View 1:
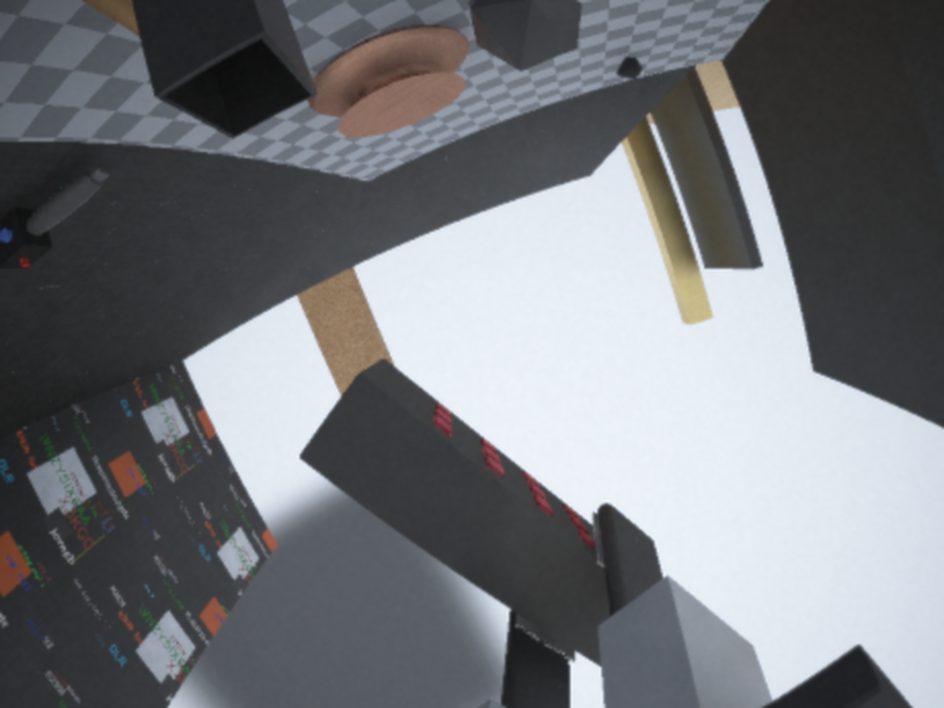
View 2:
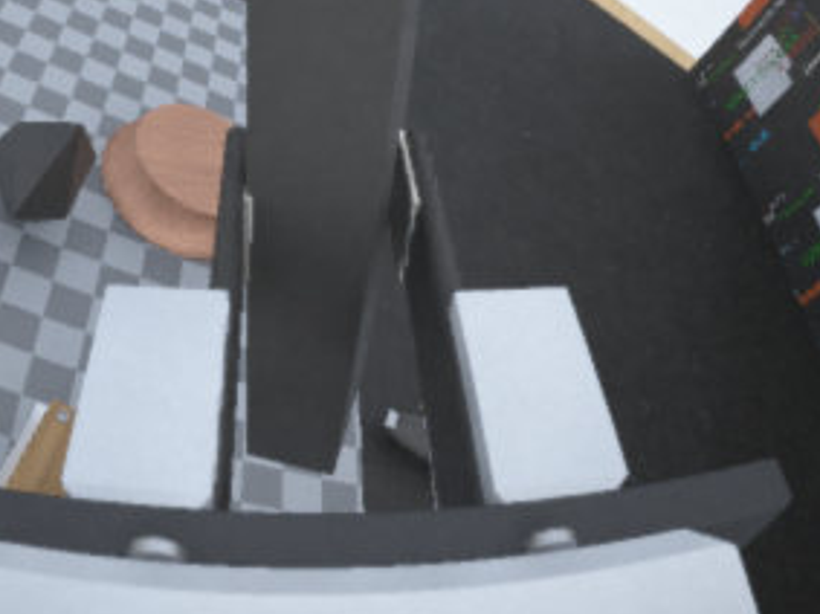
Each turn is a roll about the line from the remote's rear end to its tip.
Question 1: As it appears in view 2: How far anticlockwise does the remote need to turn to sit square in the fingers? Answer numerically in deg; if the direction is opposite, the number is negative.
+16
